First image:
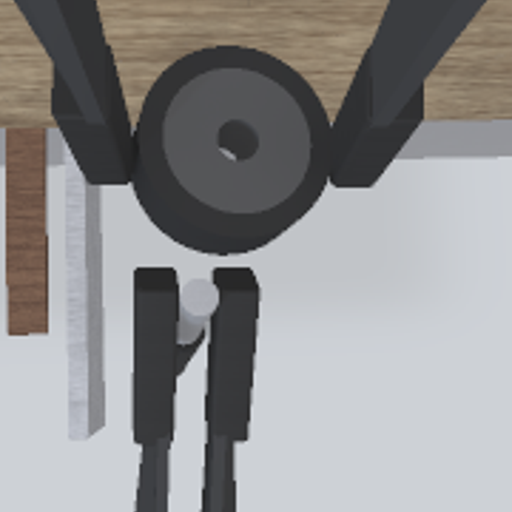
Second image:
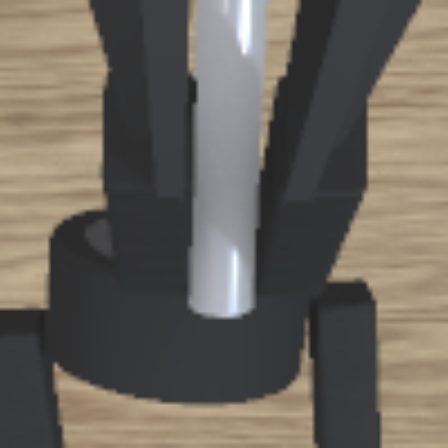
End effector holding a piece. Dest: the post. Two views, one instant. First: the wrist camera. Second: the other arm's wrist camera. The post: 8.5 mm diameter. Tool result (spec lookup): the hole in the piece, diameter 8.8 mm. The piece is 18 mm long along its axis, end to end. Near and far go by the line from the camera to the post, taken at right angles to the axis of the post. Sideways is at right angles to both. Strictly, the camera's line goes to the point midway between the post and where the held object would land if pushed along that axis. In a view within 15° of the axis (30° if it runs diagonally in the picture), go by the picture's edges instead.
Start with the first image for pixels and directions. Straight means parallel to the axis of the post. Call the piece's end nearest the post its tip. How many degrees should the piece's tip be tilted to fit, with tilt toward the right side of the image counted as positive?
6°

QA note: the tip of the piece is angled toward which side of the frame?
Left

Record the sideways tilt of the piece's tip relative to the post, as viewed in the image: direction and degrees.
Left, 6°

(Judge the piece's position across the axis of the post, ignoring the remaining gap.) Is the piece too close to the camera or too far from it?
Too far

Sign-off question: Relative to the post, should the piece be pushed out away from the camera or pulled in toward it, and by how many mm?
In toward the camera, 29.0 mm
